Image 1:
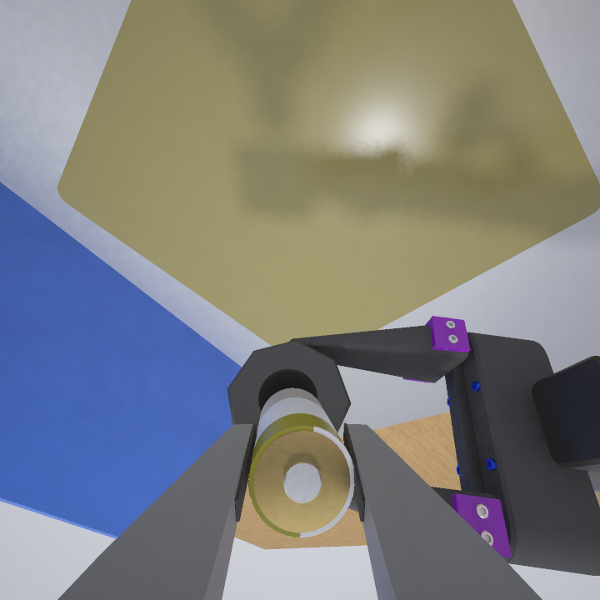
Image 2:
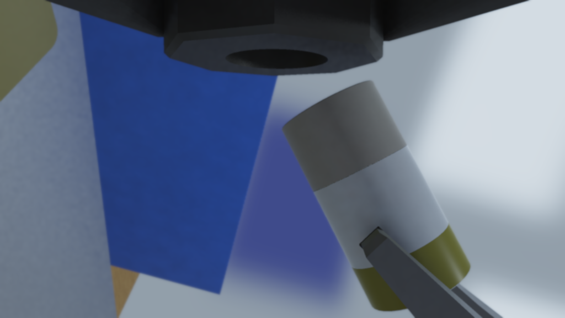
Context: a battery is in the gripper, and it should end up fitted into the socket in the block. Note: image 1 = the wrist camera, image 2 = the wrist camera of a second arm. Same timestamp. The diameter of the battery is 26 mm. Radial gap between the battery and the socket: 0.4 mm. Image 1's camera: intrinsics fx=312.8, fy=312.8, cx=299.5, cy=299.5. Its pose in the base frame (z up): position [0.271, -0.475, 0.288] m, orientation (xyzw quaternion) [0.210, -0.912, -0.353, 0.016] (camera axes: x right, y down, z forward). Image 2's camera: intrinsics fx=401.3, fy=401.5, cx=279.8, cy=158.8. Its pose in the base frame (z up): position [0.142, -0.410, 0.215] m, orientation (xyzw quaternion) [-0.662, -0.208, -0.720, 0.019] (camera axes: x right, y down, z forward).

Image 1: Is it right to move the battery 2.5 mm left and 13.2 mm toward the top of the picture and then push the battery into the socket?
Not yet. Swing the battery's tail end 4° left and 28° toward the top of the picture, pivoting on its tip. Then make that move, and slide it straight in.
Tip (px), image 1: [292, 421]
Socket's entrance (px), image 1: [287, 396]
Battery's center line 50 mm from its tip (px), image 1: [302, 481]
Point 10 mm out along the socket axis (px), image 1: [287, 389]
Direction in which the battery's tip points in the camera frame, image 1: [-0.07, 0.10, 0.99]
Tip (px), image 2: [326, 105]
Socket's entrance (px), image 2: [276, 60]
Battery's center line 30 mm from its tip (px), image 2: [381, 211]
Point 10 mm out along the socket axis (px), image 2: [276, 98]
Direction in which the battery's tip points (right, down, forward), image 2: [-0.45, -0.89, 0.07]
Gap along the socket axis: 12.0 mm
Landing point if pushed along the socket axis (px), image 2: [327, 58]
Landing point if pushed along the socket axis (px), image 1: [293, 427]
